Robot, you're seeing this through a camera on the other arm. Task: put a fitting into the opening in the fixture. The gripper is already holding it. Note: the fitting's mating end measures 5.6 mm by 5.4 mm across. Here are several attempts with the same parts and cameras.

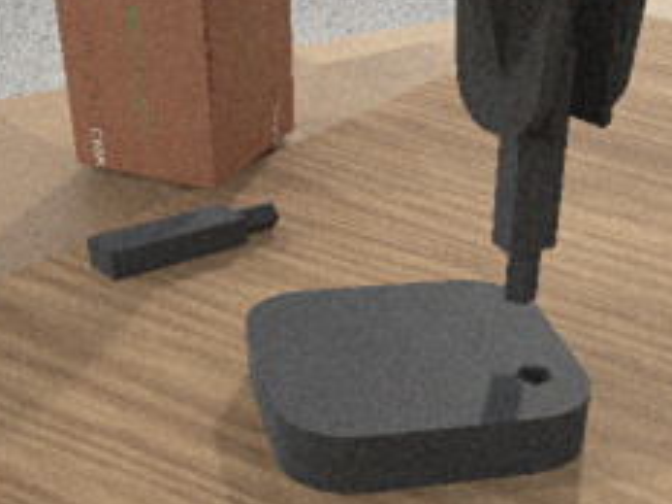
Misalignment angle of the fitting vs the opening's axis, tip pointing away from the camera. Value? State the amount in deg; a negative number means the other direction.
0
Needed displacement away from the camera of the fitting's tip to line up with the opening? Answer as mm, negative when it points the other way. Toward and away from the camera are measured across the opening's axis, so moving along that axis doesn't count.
-11.3
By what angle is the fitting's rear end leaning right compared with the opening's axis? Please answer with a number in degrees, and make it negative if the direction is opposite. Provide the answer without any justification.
0
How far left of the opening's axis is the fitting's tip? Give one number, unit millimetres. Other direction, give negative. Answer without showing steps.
3.8
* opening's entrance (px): (534, 374)
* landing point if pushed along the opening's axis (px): (515, 340)

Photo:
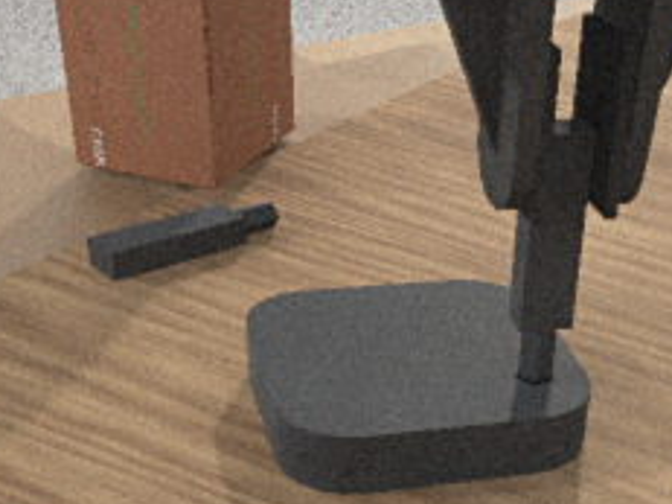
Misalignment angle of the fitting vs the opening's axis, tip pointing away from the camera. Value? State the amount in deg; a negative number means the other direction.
0
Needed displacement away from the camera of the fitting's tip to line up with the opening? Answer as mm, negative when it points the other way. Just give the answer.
0.0
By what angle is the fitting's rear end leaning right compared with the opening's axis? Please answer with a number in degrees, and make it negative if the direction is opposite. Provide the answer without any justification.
0
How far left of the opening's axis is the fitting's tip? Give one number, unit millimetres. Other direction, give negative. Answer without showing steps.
0.0
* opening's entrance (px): (534, 374)
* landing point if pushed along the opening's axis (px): (534, 374)

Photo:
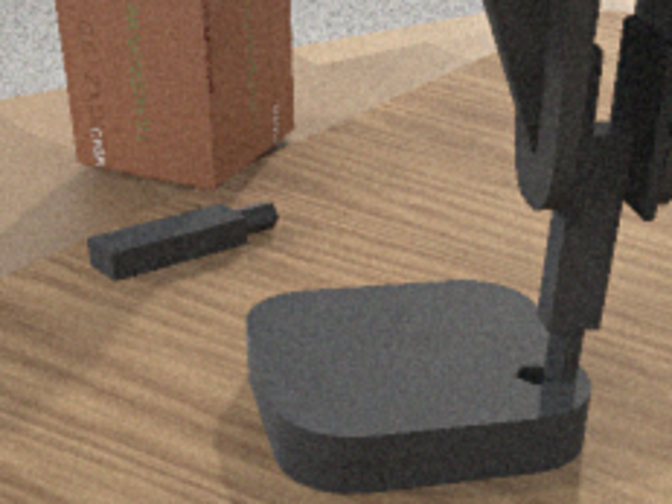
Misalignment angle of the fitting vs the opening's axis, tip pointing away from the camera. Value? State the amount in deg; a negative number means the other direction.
-1
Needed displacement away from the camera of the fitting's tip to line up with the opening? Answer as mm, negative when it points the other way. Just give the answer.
-0.6
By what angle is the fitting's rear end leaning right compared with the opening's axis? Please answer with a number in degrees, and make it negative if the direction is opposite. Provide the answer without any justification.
2
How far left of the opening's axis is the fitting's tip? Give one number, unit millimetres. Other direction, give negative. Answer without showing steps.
-4.0
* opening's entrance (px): (534, 374)
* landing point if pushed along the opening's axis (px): (559, 375)

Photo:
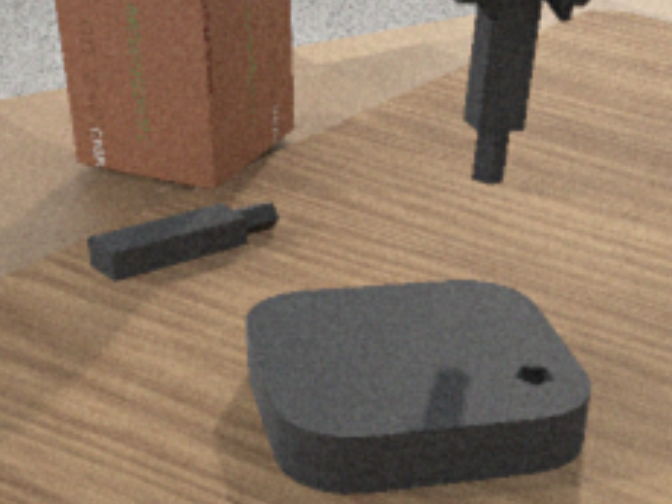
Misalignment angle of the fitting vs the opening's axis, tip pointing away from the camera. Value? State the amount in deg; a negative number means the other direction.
-1
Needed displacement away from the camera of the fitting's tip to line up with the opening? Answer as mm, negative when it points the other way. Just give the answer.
-33.1
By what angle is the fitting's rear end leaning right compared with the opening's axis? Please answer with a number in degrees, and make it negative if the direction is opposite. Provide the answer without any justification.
4
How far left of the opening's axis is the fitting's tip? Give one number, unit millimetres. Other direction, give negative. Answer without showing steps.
10.9
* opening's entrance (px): (534, 374)
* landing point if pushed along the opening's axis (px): (479, 281)

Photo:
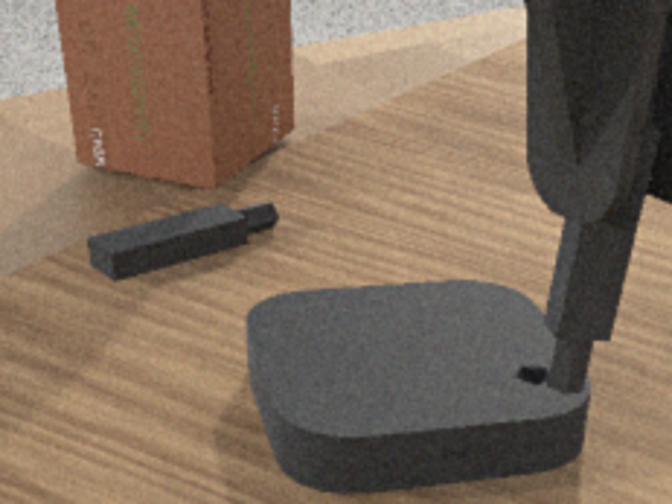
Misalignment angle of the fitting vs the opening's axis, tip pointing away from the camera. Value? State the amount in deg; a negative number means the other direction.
-4
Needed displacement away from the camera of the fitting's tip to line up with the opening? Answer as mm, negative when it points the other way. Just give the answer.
11.7
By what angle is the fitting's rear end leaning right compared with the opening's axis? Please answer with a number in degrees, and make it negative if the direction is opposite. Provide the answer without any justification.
5
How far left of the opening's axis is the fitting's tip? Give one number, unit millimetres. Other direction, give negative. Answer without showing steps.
-4.9
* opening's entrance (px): (534, 374)
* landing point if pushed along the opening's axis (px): (560, 414)

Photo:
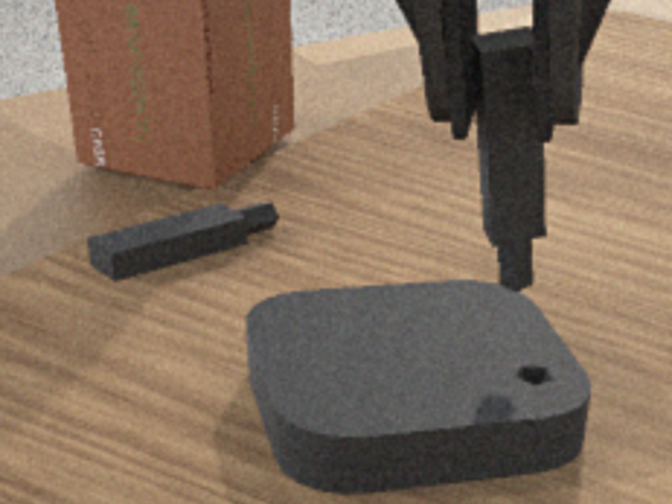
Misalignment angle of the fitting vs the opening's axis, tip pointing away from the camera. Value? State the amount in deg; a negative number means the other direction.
9
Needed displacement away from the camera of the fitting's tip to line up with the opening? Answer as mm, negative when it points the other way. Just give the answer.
-10.7
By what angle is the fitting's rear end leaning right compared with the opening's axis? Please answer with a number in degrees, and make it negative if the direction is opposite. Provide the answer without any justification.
-6
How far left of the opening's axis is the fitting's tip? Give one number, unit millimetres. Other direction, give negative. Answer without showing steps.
4.4
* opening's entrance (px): (534, 374)
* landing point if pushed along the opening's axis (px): (511, 341)

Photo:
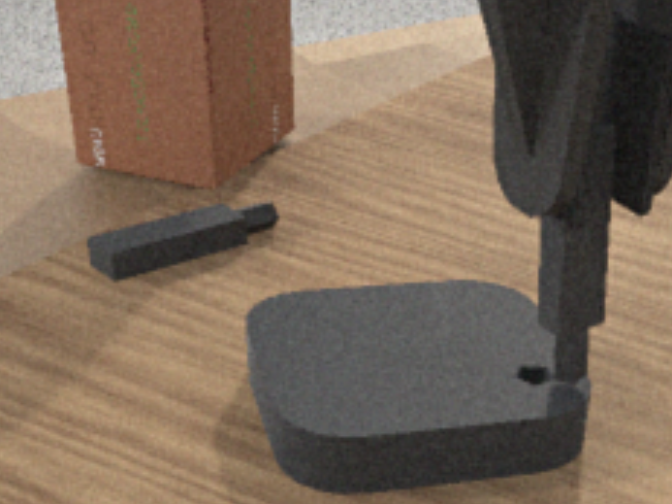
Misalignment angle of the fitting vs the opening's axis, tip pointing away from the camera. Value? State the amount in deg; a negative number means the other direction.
2
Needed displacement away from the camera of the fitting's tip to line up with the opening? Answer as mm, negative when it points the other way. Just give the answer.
1.7
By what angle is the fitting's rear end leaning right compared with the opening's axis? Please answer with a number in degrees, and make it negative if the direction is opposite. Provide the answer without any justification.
-4
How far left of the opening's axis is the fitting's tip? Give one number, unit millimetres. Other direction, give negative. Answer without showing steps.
-5.6
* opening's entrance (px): (534, 374)
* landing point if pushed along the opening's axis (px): (568, 383)

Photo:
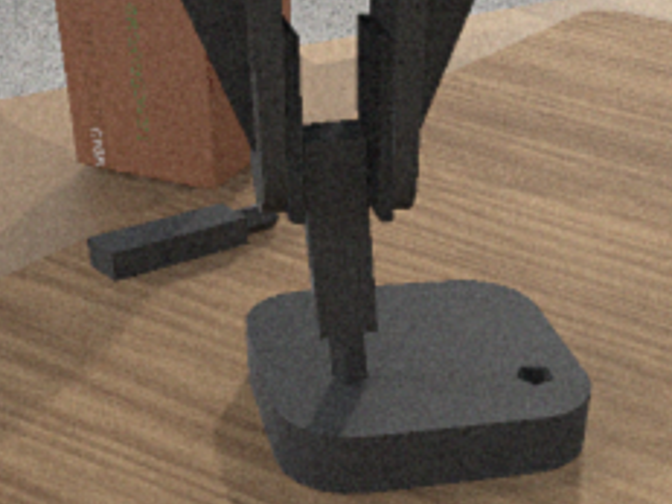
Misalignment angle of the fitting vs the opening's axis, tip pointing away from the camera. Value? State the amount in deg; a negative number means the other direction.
7
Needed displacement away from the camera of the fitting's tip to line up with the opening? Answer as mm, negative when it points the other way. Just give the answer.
4.7
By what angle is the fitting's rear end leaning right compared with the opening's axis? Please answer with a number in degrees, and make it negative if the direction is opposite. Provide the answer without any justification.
-4
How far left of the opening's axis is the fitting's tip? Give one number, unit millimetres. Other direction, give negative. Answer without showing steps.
29.7
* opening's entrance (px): (534, 374)
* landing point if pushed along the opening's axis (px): (350, 377)
